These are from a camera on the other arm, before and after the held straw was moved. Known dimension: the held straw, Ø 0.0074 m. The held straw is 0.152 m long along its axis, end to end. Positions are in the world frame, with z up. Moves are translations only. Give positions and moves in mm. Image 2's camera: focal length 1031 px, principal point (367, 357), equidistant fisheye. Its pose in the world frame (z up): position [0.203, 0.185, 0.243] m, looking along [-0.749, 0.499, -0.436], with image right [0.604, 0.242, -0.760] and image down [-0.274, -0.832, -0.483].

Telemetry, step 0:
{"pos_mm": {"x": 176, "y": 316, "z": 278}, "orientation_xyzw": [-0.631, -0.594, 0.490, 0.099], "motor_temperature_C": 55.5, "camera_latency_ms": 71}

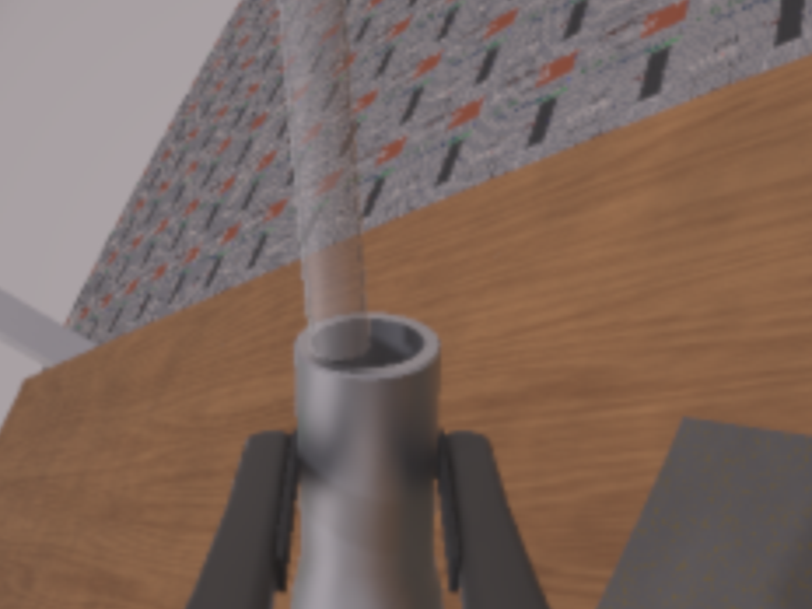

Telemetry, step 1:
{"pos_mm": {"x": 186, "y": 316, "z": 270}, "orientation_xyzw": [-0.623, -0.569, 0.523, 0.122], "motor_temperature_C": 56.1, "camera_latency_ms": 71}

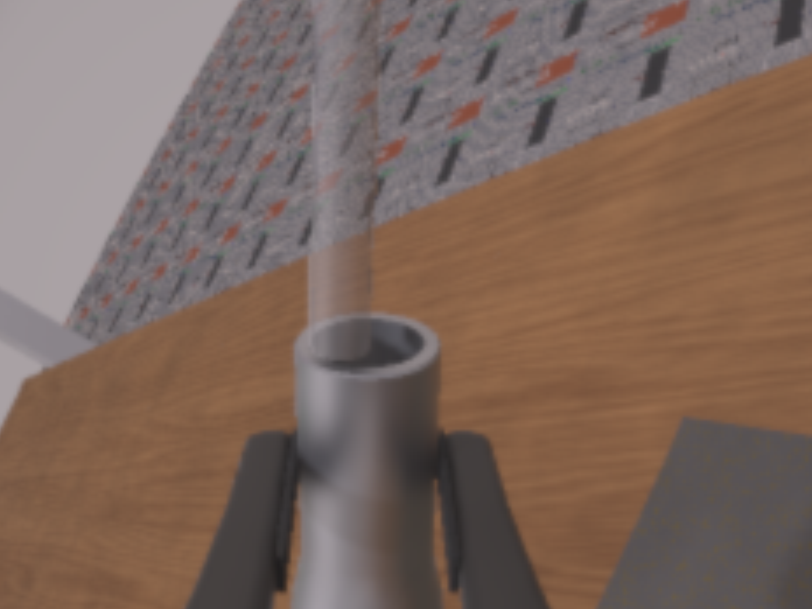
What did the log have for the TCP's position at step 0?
{"x": 176, "y": 316, "z": 278}

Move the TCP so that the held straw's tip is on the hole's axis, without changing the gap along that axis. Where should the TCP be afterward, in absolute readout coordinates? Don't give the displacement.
{"x": 186, "y": 321, "z": 267}
